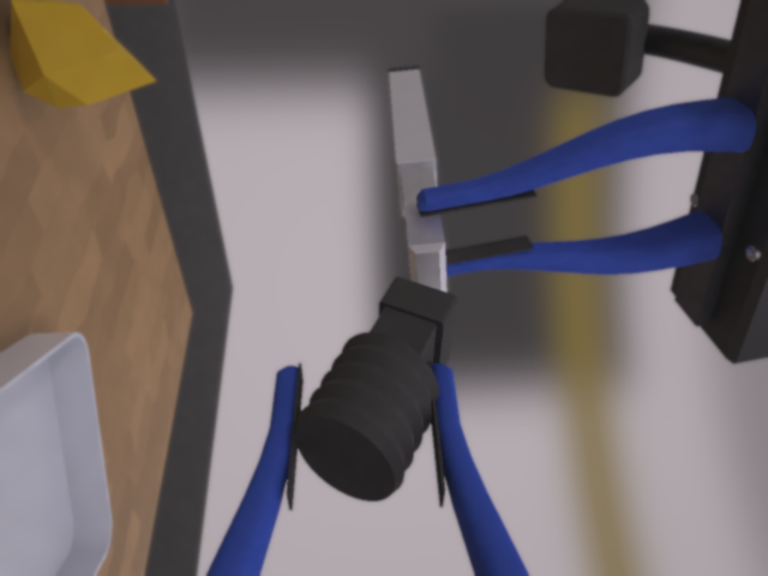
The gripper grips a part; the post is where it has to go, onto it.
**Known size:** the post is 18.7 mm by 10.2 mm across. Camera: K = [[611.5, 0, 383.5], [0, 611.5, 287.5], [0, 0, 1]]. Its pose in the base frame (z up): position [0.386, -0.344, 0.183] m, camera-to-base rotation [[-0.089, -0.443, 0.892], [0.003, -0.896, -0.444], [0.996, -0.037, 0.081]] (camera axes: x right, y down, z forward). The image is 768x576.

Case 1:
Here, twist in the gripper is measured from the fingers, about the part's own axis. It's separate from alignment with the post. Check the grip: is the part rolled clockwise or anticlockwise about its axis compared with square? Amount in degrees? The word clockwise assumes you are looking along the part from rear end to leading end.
1° anticlockwise
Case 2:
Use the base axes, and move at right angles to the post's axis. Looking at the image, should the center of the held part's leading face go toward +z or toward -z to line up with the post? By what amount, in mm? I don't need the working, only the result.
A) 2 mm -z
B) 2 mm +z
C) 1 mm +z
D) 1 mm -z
B
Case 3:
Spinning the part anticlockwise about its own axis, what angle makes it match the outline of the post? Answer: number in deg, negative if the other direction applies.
7
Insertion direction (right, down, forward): [-0.02, -0.64, 0.77]
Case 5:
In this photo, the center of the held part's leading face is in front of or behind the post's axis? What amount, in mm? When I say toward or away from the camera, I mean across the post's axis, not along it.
4 mm behind
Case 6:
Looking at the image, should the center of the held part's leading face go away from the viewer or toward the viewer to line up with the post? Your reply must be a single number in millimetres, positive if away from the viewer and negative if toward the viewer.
-4
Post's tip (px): [428, 274]
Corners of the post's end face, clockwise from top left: [415, 254], [439, 251], [441, 293], [418, 295]
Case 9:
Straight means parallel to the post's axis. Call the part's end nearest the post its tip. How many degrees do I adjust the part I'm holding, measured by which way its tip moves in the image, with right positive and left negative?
-27°
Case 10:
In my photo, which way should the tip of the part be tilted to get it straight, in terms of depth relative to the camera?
Away from the camera
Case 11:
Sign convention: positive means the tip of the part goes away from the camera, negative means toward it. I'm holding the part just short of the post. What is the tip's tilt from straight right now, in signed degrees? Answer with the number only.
-2
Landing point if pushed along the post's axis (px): [420, 285]
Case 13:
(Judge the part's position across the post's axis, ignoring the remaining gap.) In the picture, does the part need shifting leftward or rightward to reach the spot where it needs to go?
It needs shifting rightward.
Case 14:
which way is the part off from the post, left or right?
left
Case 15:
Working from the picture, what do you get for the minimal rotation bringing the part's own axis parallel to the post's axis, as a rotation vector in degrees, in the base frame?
[-6, 25, -6]
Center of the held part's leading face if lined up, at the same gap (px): [433, 307]
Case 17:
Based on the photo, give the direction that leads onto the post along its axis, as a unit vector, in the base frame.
[0.97, 0.23, 0.06]
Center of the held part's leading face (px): [423, 318]
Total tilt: 27°
